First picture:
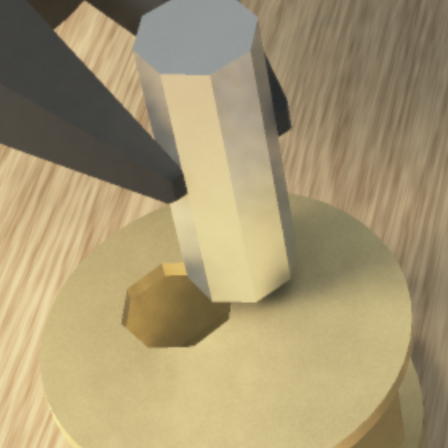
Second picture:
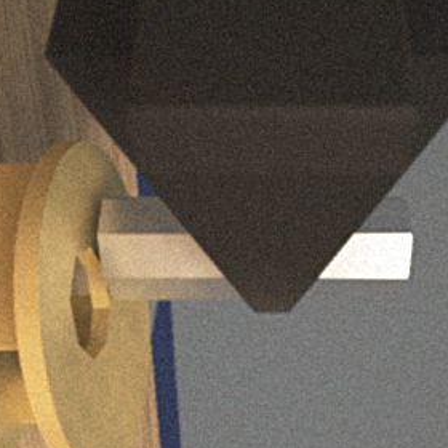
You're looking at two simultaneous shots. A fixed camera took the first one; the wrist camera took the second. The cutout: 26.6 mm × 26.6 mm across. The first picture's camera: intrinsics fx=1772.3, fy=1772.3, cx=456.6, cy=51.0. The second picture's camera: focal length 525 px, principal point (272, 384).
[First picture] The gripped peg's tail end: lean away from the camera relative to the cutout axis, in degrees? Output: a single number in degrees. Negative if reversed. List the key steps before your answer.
If it were straight, the gripped peg would be seen about 41° from end-on
It's seen about 41° from end-on
Its tail end leans 41 - 41 = 0°
Answer: 0

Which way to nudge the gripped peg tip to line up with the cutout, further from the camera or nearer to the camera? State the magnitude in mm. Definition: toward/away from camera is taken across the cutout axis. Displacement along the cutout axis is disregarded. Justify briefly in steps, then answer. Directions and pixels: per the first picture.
The first picture: tip at (242, 260), cutout at (177, 304)
The second picture: tip at (114, 248), cutout at (91, 304)
Let g be the gap along the axis, d the offset away from the first picture's camera, and s the offset to the right in the first picture
s ≈ 17.9 mm
In the first picture it looks 6.1 mm out along the axis: 0.65 g + 0.76 d - 0.02 s = 6.1
In the second picture it looks 6.7 mm out along the axis: 0.94 g - 0.19 d + 0.27 s = 6.7
Solving: g = 3.2 mm, d = 5.8 mm
Answer: nearer, 5.8 mm

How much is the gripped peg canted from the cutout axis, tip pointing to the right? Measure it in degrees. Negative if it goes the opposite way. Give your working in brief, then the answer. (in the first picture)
Tip at (242, 260)
50 mm back along its center line: (213, 120)
If it were straight, that would be at (211, 119)
The difference has a component of 1.5 px to the right
At about 4.39 px/mm, that's 1.5 / 4.39 = 0.3 mm
Its tail end leans asin(0.3 / 50) = 0° that way
Answer: 0
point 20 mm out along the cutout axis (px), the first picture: (163, 251)
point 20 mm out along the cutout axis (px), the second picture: (169, 303)
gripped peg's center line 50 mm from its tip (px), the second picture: (297, 248)
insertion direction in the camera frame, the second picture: [-1.00, 0.00, 0.01]
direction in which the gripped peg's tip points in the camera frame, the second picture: [-1.00, 0.00, 0.00]
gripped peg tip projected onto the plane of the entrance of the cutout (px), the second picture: (103, 248)
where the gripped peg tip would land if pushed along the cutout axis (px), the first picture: (244, 268)
